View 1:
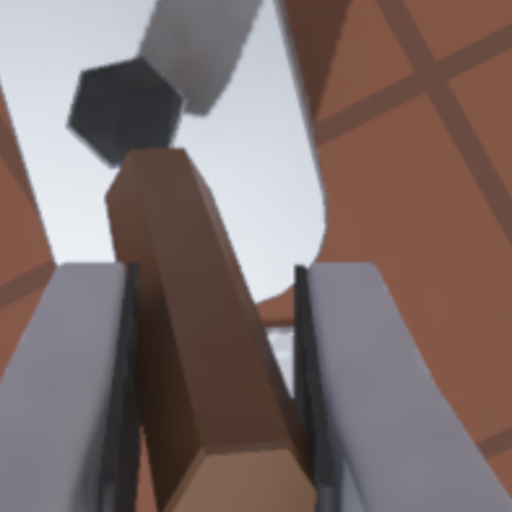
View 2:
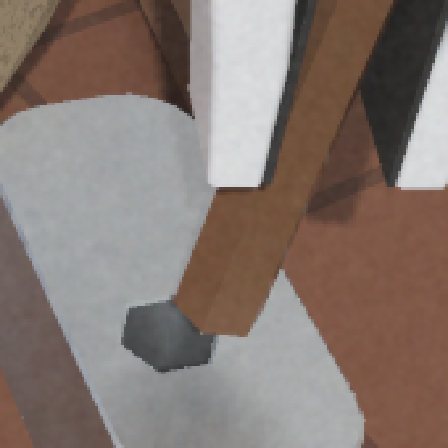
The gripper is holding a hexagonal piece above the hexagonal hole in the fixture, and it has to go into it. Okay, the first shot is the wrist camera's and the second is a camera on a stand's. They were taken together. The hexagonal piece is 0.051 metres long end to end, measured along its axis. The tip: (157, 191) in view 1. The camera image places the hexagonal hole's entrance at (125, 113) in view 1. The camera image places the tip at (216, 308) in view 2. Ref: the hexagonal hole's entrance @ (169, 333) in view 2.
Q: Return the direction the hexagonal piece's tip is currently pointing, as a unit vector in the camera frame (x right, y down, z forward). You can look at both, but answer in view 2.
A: [-0.19, 0.70, 0.69]

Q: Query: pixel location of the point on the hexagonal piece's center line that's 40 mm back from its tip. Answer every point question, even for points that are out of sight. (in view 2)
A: (336, 20)

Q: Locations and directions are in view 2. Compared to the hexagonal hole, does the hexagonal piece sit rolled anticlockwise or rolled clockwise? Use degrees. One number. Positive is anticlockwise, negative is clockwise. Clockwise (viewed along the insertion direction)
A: -14.0

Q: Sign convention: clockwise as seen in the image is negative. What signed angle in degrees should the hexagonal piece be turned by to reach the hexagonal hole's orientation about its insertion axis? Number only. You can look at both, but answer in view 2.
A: 14.0

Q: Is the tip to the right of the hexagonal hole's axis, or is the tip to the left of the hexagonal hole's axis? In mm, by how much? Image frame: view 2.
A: Right, 4.7 mm

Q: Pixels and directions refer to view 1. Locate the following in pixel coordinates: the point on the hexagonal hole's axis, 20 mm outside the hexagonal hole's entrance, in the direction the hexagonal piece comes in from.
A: (111, 197)

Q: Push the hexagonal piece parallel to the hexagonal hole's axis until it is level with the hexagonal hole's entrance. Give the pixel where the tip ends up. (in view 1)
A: (161, 154)

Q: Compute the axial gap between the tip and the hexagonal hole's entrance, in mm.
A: 9.0 mm

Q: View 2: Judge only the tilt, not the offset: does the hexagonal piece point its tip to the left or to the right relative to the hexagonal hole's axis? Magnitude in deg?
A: Left, 7.1 deg

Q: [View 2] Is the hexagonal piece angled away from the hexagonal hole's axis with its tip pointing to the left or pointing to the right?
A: Left

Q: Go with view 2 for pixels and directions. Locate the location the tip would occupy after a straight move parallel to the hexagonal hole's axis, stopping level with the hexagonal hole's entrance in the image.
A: (204, 361)

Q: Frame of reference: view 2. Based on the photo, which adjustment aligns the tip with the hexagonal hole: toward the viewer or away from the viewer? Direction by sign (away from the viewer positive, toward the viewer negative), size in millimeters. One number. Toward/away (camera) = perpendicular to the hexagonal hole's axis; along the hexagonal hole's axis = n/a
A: +3.3

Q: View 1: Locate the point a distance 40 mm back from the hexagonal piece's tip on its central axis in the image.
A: (218, 412)

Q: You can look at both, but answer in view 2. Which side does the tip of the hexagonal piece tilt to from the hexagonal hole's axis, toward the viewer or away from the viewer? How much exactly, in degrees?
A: Toward, 5.4 deg

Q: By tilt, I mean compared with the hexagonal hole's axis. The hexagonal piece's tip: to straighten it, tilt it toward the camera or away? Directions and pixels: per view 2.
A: Away, by 5.4°.

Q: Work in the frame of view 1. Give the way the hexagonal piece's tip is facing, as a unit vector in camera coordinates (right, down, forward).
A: [-0.12, -0.21, 0.97]
